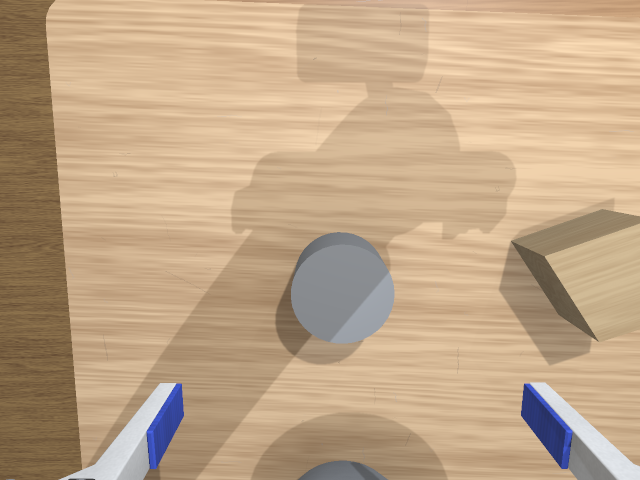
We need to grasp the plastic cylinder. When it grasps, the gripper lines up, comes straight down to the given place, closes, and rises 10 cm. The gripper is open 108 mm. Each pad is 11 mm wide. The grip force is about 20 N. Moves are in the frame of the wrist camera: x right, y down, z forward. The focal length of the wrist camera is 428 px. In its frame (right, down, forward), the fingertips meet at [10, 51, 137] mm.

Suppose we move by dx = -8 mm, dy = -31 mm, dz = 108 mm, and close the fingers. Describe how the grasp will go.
The fingers miss it, and close on air.

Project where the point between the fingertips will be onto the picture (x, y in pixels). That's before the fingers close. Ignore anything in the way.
[324, 274]

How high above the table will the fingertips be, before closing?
48 mm

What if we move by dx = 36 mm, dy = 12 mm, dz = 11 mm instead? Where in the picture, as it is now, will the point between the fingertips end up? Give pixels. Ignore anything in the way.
[453, 421]

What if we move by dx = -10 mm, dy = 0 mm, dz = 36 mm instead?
[321, 366]
